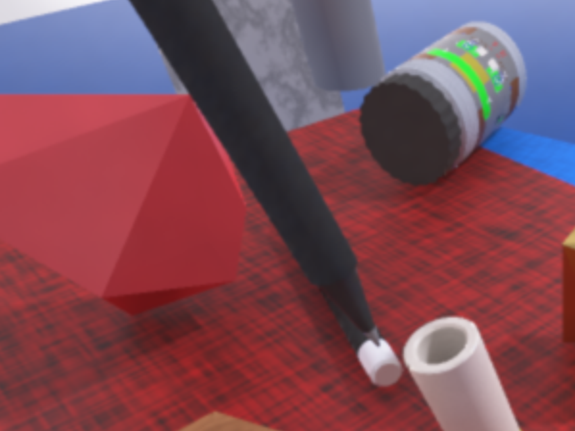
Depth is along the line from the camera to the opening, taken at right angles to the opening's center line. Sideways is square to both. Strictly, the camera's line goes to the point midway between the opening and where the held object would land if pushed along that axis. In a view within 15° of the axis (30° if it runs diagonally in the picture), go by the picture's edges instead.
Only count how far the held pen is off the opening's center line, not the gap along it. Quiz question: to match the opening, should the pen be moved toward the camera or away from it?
Toward it

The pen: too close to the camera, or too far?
Too far

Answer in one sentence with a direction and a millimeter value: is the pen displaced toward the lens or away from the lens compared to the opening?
It is displaced 8.5 mm away from the lens.

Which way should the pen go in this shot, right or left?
It should go right.

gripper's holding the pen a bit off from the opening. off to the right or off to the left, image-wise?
to the left

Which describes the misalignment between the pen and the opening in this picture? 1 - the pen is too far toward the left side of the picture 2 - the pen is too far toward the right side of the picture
1

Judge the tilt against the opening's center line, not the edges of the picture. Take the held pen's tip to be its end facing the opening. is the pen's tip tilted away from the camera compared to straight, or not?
no

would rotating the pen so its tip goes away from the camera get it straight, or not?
yes

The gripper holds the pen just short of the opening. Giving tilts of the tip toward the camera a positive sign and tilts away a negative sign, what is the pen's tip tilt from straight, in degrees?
+4°
